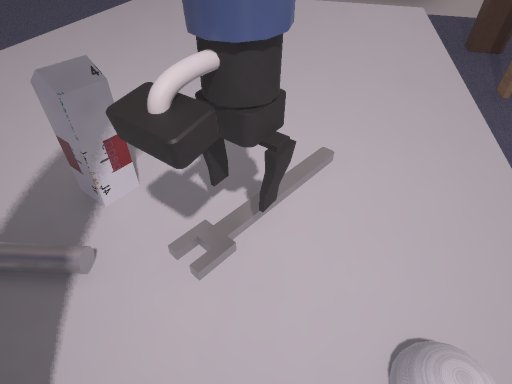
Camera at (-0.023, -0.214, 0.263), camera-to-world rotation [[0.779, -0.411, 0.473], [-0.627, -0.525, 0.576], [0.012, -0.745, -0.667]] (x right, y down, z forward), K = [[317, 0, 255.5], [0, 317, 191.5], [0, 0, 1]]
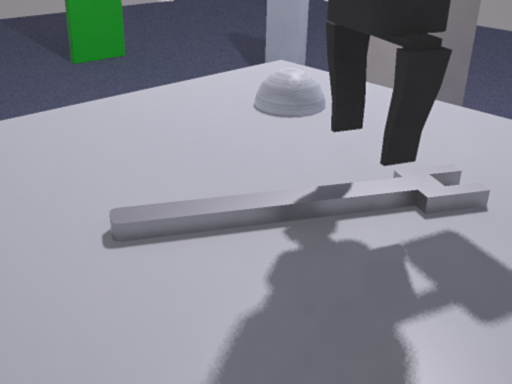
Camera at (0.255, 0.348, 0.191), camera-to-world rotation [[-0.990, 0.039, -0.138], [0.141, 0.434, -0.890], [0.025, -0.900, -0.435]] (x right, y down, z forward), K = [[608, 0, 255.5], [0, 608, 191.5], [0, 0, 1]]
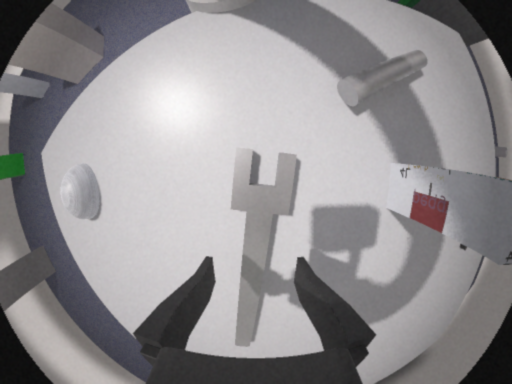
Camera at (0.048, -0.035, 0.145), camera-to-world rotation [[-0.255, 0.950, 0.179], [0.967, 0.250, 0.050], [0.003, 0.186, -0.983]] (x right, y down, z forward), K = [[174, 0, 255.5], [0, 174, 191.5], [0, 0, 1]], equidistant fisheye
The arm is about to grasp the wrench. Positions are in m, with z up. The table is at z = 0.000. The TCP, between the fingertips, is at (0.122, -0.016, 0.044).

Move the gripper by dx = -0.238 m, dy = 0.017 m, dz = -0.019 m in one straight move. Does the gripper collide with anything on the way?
No.

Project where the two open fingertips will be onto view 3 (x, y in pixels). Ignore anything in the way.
(307, 7) and (360, 22)

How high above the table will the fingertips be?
0.026 m

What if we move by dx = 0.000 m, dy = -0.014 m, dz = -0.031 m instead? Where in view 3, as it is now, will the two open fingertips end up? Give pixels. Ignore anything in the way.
(206, 244) and (272, 246)

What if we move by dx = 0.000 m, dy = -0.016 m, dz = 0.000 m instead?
(193, 263) and (274, 267)

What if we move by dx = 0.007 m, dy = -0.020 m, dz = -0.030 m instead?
(198, 250) and (264, 252)
